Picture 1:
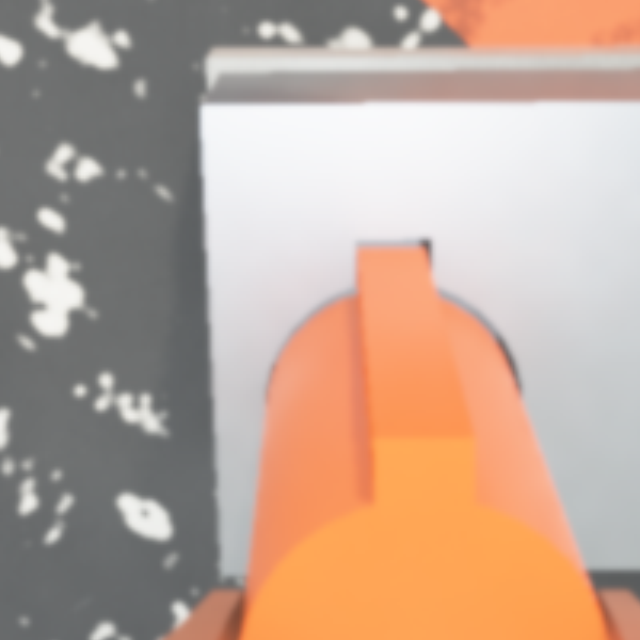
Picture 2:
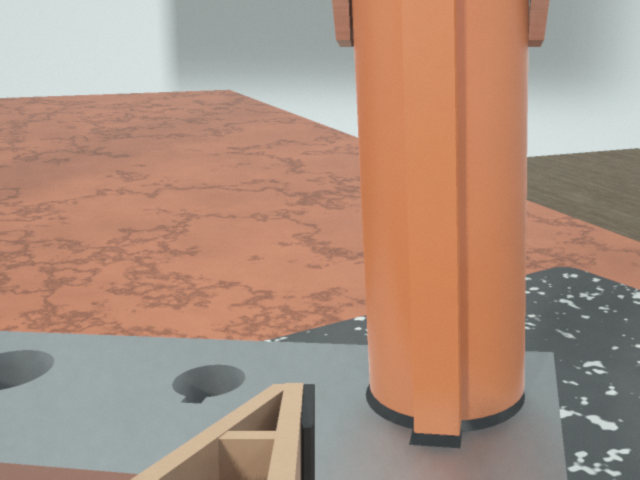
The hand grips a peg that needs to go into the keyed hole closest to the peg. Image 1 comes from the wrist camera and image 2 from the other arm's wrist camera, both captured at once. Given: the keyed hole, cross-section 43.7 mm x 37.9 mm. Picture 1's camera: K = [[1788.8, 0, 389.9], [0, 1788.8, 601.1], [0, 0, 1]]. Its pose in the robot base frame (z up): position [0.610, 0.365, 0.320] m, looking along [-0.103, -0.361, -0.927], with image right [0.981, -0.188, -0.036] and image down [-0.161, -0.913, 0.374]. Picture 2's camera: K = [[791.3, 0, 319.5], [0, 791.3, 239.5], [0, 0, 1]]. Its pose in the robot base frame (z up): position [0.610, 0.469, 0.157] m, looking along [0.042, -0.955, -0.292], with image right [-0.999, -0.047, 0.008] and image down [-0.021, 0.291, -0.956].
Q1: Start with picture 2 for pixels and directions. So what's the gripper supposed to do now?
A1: It's lined up and straight, so guide it straight in.
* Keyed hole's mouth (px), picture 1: [394, 408]
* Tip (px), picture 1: [391, 413]
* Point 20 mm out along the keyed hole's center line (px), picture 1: [399, 448]
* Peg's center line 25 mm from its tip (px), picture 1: [398, 465]
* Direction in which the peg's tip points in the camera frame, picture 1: [-0.03, -0.38, 0.93]
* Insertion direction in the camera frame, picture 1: [-0.03, -0.37, 0.93]
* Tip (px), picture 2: [445, 383]
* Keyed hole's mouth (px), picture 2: [444, 392]
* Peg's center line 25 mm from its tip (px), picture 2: [444, 284]
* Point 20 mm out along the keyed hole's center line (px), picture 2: [442, 315]
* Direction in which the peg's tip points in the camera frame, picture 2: [0.06, 0.96, 0.27]
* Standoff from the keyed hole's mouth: 0.003 m
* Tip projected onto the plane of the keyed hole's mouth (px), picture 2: [446, 392]
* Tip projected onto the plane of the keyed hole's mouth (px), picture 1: [391, 408]
